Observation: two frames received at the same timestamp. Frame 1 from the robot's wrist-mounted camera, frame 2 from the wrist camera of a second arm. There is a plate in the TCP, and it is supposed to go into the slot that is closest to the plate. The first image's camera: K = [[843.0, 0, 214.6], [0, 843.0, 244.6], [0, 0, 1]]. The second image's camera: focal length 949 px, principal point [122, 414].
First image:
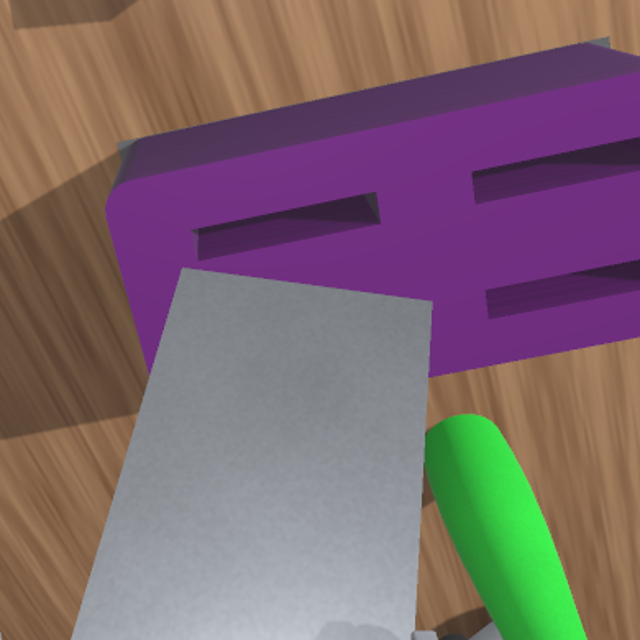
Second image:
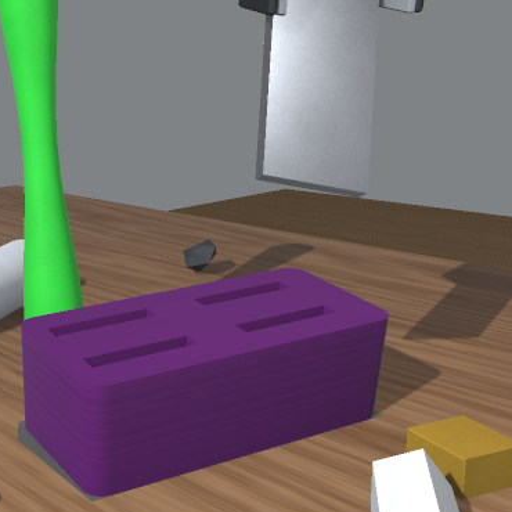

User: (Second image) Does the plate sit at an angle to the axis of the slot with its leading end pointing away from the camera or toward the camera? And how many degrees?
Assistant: Toward, 32°

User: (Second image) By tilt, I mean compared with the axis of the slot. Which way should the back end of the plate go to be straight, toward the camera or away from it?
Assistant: Toward the camera, by 32°.

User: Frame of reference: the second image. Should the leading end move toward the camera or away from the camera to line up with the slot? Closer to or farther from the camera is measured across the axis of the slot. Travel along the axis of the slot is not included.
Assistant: Away

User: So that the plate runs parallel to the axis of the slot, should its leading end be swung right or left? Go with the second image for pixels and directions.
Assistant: Left

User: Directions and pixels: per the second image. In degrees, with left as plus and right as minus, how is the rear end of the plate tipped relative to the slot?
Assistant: +3°

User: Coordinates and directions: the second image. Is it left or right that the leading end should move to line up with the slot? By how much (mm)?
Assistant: Left, 3 mm

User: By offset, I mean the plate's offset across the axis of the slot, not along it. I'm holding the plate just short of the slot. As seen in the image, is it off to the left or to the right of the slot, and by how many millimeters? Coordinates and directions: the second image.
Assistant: To the right, 3 mm

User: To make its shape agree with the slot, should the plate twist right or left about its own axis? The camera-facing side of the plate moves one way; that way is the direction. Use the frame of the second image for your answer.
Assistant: Right
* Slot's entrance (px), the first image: [285, 226]
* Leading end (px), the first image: [303, 294]
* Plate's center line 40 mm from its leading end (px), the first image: [253, 577]
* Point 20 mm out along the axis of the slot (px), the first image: [295, 264]
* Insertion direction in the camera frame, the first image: [-0.01, -0.34, 0.94]
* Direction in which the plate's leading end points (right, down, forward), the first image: [0.20, -0.75, 0.63]
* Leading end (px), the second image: [312, 186]
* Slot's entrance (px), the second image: [286, 318]
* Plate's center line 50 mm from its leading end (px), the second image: [322, 23]
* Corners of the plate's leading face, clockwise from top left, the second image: [255, 179], [263, 175], [367, 193], [358, 198]
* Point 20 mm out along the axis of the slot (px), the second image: [292, 259]
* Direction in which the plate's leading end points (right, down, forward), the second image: [-0.07, 1.00, -0.06]
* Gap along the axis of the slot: 44 mm
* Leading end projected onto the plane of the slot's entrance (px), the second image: [297, 323]
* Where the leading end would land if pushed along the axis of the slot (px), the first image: [279, 203]
